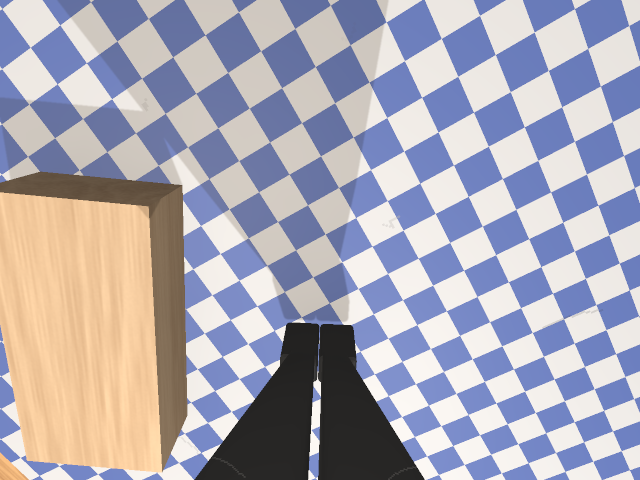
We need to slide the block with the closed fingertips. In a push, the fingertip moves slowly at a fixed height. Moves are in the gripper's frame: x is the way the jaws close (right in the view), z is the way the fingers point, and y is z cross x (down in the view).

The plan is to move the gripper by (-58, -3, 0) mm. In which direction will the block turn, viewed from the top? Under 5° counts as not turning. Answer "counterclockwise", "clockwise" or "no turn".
no turn

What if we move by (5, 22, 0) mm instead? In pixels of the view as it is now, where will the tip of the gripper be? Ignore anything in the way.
(333, 398)
